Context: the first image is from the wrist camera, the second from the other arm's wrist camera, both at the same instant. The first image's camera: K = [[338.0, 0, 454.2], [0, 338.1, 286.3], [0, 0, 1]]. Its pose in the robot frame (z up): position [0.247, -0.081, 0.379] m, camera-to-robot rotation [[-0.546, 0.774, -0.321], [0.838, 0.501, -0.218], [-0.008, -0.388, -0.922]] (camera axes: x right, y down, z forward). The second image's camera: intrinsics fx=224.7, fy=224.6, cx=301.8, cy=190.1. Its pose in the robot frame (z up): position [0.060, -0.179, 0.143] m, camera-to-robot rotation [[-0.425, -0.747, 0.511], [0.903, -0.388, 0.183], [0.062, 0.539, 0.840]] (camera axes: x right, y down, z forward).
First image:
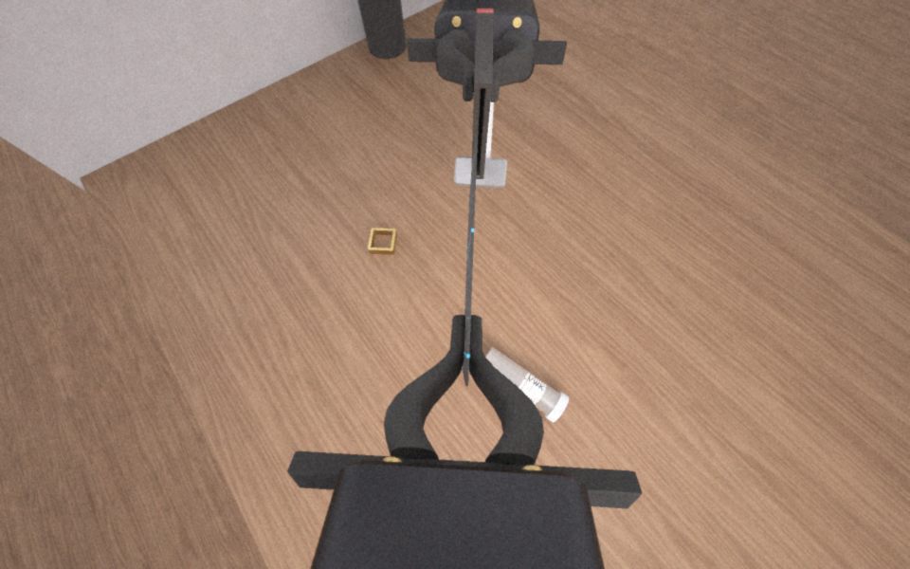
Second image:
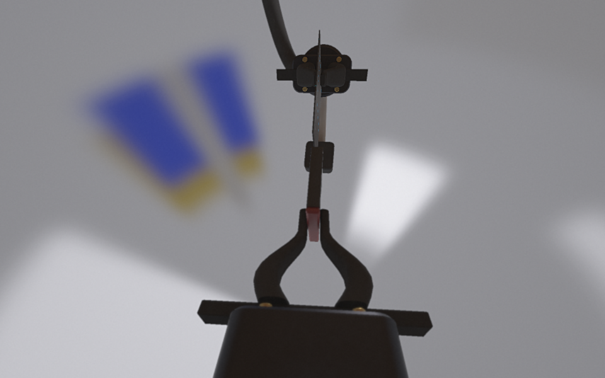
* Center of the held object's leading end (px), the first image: (472, 171)
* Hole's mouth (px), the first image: (479, 140)
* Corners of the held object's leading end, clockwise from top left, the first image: (474, 135), (477, 136), (471, 196), (469, 196)
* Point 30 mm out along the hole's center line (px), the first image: (478, 199)
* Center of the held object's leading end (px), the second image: (314, 153)
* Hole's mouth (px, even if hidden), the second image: (317, 174)
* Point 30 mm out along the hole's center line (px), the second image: (319, 138)
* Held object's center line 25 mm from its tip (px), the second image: (316, 124)
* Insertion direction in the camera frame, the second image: [-0.09, 0.90, -0.43]
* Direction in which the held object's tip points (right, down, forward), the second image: [-0.07, 0.95, -0.32]
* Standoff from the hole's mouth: 18.1 mm
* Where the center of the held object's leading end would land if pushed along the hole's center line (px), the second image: (313, 175)
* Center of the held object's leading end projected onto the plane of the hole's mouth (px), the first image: (473, 136)
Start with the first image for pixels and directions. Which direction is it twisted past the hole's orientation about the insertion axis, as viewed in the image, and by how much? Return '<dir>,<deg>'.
clockwise,2
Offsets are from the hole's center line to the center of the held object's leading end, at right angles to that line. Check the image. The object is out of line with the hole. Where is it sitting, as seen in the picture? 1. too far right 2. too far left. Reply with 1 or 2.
2
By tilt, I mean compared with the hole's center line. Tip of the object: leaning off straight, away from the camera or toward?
Toward
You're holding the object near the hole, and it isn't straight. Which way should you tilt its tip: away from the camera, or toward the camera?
away
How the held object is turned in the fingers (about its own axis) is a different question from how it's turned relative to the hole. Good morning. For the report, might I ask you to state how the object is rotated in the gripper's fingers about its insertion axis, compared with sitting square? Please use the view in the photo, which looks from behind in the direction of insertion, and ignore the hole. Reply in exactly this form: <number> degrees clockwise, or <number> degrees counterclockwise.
2 degrees clockwise
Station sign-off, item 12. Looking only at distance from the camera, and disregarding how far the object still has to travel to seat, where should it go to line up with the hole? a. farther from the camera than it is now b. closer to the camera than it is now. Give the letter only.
a
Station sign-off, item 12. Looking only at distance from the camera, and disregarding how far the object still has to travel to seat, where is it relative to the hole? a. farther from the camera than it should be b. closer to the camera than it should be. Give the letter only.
b
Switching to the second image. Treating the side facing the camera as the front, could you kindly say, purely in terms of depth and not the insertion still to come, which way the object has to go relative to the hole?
Toward the front
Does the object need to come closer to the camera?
Yes.
